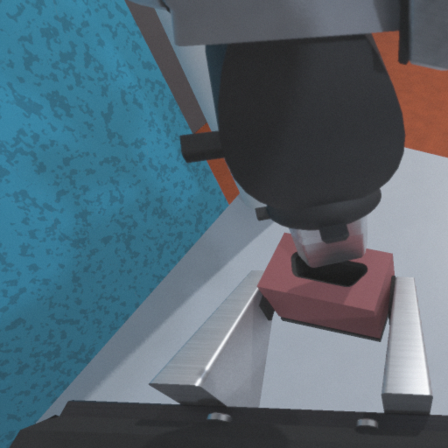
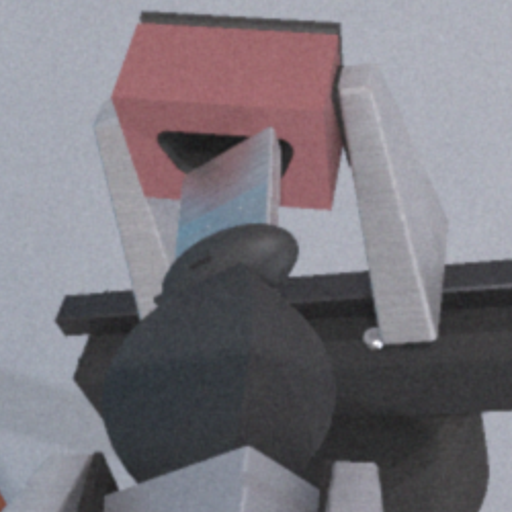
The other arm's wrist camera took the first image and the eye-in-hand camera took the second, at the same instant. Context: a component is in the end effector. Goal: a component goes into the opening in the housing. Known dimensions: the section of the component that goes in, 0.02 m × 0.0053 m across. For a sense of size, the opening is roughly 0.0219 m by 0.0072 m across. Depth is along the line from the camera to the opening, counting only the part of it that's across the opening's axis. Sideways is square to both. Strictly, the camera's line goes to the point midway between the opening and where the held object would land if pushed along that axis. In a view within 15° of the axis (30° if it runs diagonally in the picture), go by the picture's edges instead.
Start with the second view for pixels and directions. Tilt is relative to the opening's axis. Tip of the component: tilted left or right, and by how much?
Left by 7.4°

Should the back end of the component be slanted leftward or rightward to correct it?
It should be slanted leftward.

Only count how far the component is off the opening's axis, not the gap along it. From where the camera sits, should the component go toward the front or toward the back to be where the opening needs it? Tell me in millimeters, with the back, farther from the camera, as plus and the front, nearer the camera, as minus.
+3.5 mm

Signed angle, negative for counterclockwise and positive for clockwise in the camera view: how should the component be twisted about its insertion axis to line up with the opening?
31.1°

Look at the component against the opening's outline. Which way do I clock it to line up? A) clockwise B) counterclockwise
A
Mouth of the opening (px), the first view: [326, 269]
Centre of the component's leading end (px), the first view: [335, 255]
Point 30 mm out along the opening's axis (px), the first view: [297, 192]
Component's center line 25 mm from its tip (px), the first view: [324, 196]
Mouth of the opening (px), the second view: [227, 157]
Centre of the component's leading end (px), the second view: [236, 162]
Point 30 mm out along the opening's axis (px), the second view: [192, 289]
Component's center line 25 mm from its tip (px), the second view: [227, 281]
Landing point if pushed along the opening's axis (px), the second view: [240, 144]
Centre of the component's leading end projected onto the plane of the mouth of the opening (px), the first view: [338, 263]

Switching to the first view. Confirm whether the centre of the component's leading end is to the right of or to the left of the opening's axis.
Right
